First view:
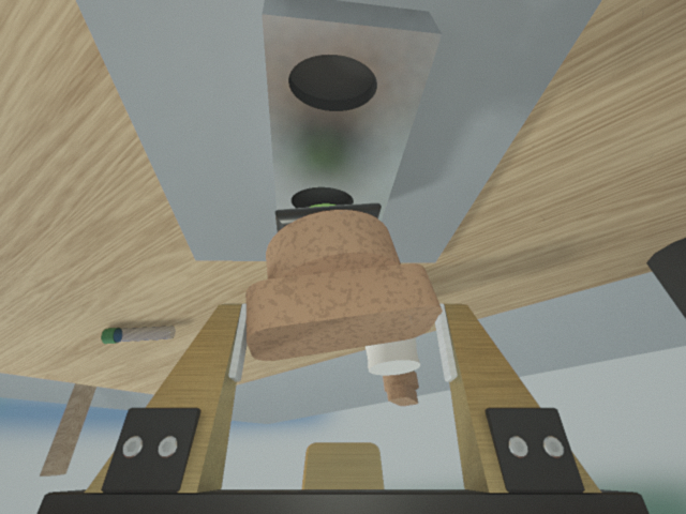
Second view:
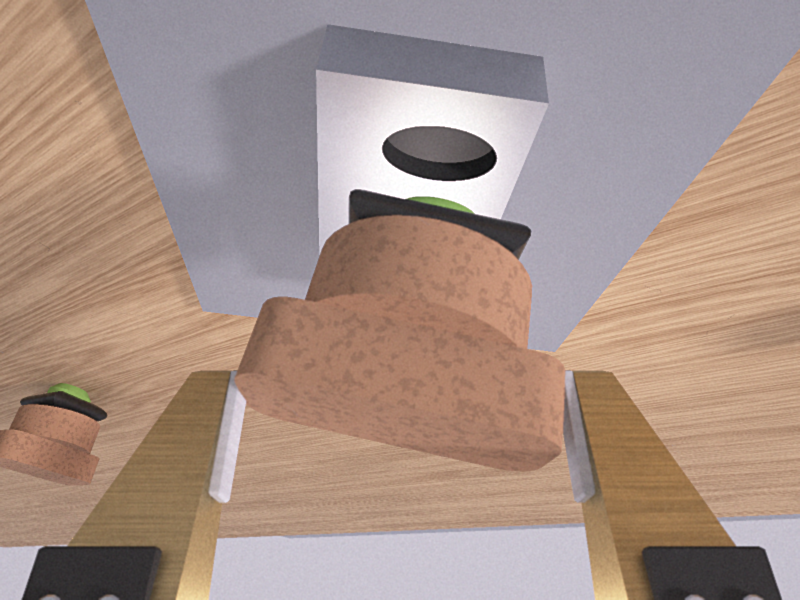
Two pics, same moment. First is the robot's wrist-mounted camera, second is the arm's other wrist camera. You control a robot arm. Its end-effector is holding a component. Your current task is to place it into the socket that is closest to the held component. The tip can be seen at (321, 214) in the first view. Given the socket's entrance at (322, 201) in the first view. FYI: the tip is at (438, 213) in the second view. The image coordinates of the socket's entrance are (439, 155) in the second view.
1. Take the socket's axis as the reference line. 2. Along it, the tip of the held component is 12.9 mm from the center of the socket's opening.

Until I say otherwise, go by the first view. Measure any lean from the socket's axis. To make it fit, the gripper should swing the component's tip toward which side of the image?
Right
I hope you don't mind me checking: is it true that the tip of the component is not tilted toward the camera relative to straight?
Yes
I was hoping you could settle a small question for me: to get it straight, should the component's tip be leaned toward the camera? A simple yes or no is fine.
Yes
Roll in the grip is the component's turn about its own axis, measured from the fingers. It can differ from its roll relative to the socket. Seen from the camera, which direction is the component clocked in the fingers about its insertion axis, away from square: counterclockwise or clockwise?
clockwise
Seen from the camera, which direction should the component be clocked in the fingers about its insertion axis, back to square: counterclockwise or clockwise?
counterclockwise
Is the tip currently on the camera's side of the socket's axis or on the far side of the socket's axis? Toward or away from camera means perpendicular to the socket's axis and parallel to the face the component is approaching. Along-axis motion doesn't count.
camera's side
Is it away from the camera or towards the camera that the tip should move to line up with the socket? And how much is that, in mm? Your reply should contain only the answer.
away, 5.9 mm
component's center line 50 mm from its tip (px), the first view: (347, 332)
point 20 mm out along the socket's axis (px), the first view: (324, 238)
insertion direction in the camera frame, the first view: [-0.07, -0.82, 0.57]
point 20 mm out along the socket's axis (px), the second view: (436, 220)
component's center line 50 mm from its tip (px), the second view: (394, 422)
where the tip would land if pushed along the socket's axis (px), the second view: (439, 173)
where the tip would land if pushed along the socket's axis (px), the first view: (320, 191)
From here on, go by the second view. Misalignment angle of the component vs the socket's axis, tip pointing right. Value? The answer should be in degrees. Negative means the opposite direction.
7.4
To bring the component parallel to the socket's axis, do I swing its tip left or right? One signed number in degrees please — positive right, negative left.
-7.4
